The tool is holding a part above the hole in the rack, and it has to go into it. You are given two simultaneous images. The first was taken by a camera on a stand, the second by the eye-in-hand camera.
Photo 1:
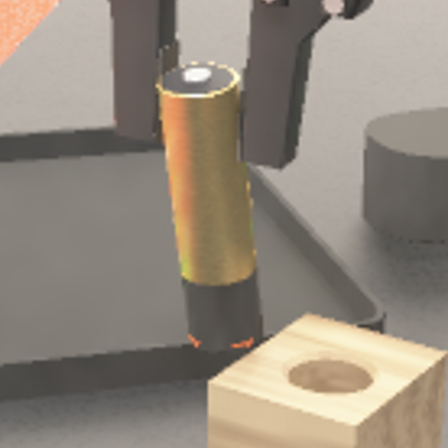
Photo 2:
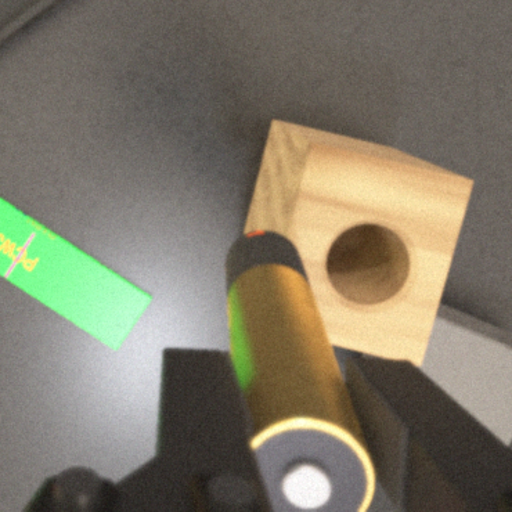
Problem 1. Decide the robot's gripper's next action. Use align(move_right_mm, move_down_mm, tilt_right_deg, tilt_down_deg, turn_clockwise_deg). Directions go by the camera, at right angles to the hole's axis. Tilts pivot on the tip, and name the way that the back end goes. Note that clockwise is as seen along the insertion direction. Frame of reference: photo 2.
align(27.0, 1.6, 4, -6, 0)
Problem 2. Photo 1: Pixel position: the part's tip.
(226, 335)
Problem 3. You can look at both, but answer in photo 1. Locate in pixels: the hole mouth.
(330, 372)
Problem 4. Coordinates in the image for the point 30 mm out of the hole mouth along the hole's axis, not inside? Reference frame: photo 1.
(335, 255)
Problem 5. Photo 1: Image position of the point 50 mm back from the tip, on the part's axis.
(204, 142)
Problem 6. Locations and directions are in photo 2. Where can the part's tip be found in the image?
(263, 265)
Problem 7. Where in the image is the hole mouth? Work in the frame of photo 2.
(370, 266)
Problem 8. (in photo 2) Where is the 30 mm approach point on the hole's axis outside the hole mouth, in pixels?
(422, 319)
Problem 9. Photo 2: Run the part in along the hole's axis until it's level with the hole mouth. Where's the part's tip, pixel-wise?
(260, 259)
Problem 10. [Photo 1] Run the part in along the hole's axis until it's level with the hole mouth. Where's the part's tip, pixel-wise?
(226, 351)
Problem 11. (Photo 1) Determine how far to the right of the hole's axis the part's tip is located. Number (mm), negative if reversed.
-25.5
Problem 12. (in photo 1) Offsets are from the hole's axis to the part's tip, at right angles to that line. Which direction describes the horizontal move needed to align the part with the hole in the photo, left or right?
Right
